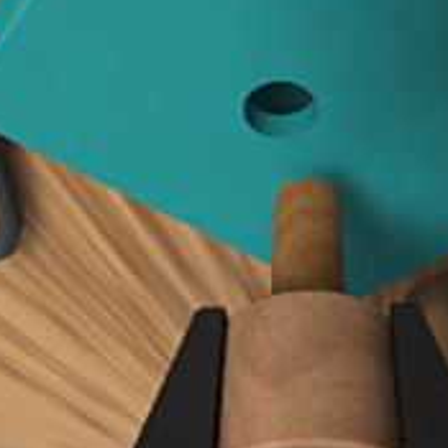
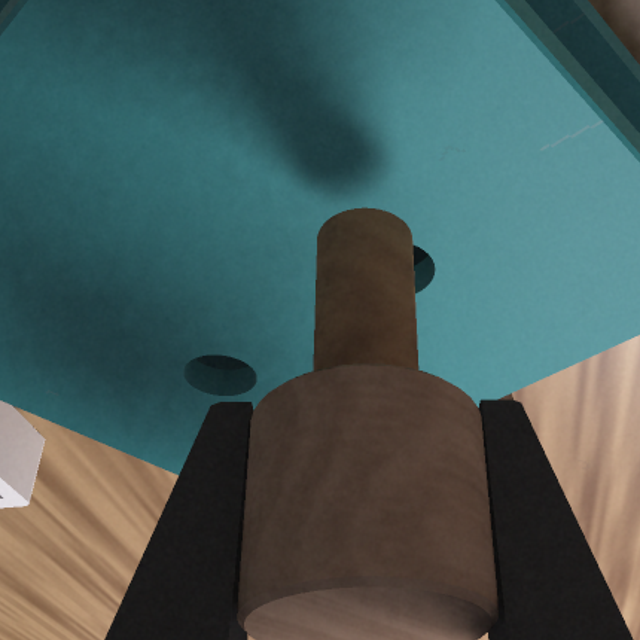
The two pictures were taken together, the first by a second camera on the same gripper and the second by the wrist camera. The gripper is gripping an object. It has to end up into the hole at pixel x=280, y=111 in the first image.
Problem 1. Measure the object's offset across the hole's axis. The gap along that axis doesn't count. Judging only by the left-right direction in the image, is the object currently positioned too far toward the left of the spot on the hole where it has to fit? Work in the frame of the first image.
No
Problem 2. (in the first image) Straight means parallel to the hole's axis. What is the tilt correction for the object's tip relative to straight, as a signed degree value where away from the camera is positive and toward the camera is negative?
-2°
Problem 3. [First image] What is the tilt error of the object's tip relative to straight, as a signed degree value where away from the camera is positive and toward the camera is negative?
+2°
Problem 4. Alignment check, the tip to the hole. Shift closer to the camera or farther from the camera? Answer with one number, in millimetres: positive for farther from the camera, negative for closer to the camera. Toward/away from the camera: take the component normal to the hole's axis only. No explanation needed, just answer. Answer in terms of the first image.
-10.2
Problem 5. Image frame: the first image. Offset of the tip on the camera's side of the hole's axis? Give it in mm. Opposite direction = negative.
-10.2
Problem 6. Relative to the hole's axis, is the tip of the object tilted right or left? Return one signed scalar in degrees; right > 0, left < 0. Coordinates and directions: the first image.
1
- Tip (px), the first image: (307, 201)
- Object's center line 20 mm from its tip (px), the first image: (308, 339)
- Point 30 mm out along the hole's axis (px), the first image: (283, 337)
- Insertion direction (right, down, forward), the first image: [-0.03, -0.86, 0.50]
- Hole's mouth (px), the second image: (391, 271)
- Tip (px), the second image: (364, 241)
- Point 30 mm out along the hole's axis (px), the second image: (393, 539)
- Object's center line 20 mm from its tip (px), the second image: (366, 436)
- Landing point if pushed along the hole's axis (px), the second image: (365, 198)
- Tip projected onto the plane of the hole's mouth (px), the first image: (306, 169)
